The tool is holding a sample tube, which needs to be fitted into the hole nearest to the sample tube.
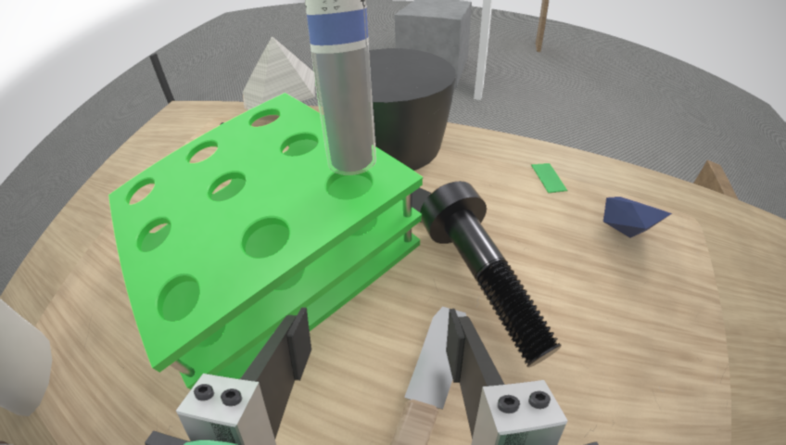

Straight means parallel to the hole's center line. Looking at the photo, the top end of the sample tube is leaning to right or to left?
right

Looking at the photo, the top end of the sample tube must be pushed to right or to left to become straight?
left

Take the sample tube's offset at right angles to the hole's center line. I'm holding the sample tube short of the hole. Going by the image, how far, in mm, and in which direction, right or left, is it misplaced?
3.0 mm, right

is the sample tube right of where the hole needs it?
yes

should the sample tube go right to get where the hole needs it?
no

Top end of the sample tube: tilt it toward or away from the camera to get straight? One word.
toward

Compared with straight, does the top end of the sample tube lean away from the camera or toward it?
away

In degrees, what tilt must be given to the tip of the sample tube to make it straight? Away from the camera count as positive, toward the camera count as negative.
+7°
